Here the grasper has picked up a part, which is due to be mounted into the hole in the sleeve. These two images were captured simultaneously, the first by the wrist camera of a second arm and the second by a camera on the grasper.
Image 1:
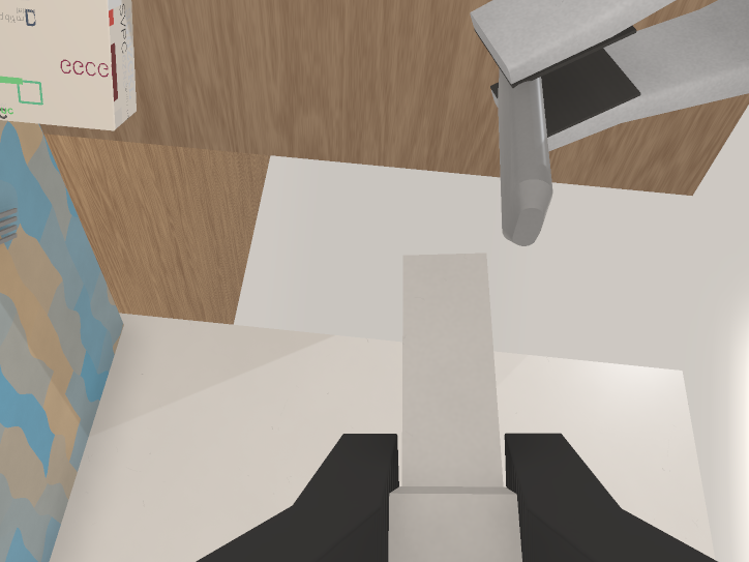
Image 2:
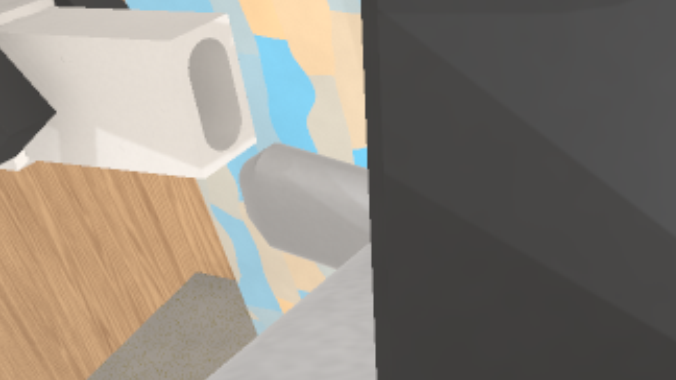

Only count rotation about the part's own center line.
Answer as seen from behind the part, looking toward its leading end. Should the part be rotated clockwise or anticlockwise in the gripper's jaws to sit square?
clockwise
